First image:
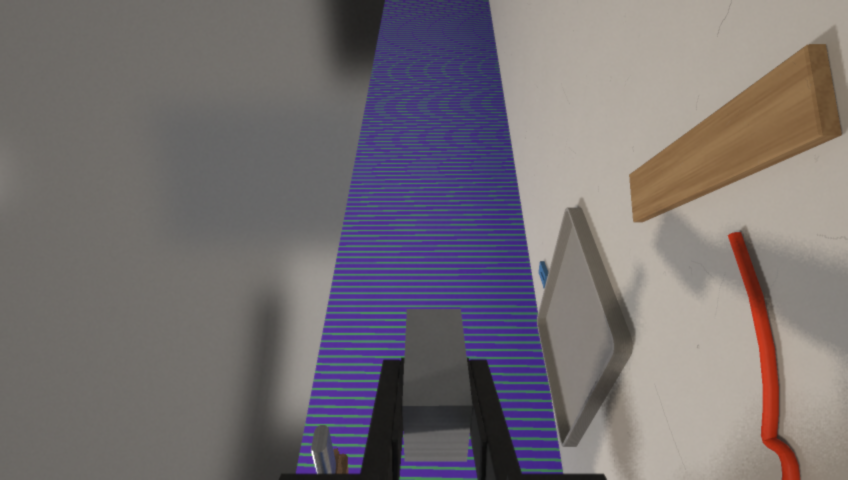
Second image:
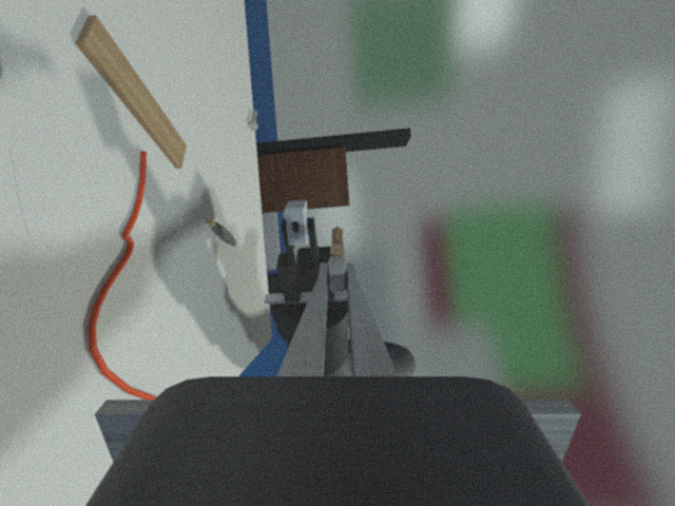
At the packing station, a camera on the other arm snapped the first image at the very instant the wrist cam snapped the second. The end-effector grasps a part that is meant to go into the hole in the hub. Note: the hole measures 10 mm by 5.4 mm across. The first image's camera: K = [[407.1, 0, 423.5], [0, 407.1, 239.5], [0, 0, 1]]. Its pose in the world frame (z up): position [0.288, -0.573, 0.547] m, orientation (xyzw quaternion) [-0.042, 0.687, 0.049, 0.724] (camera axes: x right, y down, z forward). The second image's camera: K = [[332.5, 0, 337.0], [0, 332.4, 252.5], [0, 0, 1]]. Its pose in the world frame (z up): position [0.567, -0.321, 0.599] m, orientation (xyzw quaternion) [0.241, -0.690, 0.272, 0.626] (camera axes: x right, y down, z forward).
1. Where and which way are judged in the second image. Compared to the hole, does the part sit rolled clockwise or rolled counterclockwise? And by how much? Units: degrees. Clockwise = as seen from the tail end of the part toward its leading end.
2.8° clockwise
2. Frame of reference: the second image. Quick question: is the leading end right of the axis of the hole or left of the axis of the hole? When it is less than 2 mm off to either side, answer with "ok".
right
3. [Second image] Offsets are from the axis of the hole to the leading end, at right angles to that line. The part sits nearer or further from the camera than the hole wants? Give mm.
Nearer, 6.7 mm.
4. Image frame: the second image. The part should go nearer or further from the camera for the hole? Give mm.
Further, 6.7 mm.
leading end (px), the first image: [320, 438]
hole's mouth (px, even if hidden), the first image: [436, 409]
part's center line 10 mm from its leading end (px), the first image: [324, 458]
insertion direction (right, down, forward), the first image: [0.00, -0.85, -0.53]
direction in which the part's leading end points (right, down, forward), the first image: [0.00, -0.85, -0.53]
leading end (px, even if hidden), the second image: [337, 231]
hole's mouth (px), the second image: [295, 227]
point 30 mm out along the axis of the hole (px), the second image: [290, 241]
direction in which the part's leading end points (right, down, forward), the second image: [0.00, -0.39, 0.92]
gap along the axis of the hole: 11.2 mm
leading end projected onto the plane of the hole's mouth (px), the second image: [337, 227]
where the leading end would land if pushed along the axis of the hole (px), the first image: [314, 413]
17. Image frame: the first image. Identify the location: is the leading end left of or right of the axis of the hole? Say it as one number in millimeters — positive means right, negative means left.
-32.6
